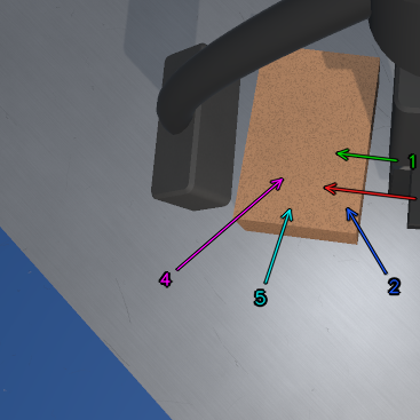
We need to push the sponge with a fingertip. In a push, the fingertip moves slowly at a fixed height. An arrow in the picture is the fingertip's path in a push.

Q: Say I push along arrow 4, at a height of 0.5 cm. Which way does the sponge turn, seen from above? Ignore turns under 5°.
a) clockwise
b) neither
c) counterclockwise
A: c
